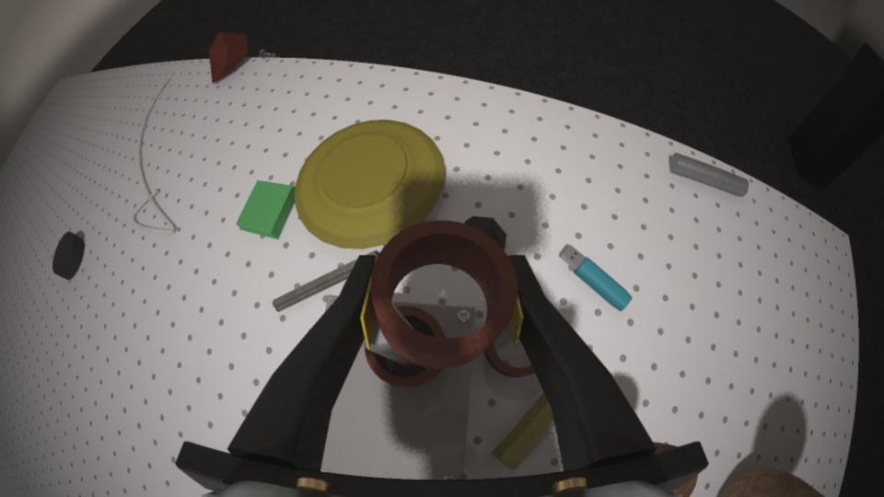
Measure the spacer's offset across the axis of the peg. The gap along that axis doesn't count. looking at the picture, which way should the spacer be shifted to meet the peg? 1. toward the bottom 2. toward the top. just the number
1
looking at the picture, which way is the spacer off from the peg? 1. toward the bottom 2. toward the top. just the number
2
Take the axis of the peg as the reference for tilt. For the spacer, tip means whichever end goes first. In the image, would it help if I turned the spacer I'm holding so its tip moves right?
Yes
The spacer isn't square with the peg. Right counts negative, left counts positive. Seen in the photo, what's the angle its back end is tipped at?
-8.4°
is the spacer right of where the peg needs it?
yes
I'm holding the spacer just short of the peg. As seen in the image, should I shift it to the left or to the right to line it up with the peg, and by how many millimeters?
To the left, 18.2 mm
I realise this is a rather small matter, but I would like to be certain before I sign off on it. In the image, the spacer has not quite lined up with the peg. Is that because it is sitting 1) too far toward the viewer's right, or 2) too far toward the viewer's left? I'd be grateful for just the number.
1
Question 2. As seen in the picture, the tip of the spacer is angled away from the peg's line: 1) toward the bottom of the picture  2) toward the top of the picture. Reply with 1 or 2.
1
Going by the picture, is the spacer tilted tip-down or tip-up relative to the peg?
tip-down
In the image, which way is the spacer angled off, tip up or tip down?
Tip down
